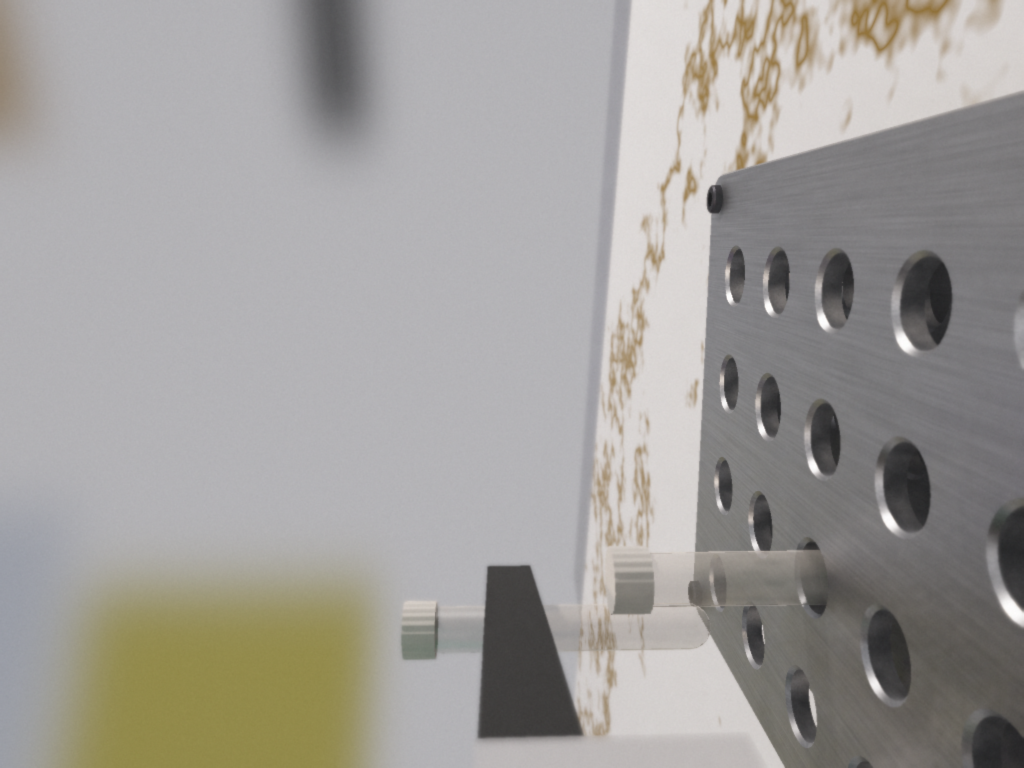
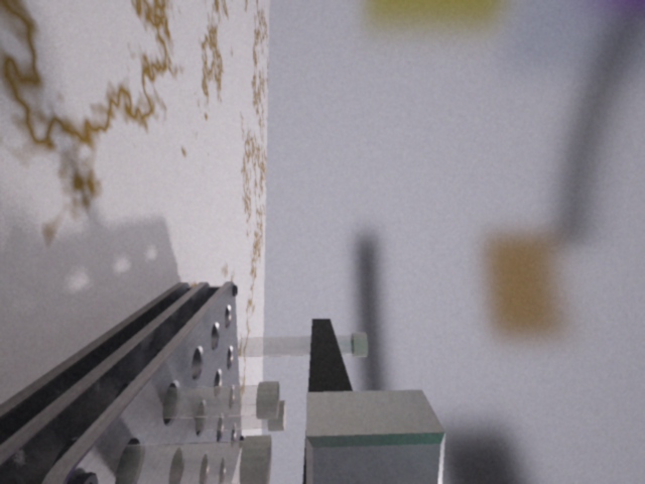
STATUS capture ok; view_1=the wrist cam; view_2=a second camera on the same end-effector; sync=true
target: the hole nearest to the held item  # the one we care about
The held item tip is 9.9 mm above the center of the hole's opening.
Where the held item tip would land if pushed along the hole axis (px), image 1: (759, 624)
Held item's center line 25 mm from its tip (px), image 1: (581, 627)

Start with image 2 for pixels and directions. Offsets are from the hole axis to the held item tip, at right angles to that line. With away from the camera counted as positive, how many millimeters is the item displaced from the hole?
-1.2 mm

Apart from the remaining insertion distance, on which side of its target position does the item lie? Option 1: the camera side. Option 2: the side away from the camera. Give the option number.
1
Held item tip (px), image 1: (709, 625)
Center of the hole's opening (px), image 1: (752, 634)

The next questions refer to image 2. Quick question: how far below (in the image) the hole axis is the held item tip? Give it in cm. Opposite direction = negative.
0.49

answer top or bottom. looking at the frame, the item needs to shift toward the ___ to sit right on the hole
top

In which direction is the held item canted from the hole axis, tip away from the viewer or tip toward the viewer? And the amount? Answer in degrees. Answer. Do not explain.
0 degrees

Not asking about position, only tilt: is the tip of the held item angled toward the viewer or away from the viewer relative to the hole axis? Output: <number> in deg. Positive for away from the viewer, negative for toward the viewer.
0
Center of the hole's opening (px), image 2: (215, 336)
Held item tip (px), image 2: (235, 347)

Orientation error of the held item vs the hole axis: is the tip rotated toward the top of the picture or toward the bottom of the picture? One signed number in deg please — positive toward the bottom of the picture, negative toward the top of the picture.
0
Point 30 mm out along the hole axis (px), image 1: (603, 637)
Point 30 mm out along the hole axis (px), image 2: (280, 335)
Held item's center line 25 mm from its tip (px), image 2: (291, 346)
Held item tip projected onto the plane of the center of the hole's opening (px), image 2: (213, 347)

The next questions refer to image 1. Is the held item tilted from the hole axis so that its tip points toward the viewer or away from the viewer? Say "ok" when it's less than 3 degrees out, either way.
ok
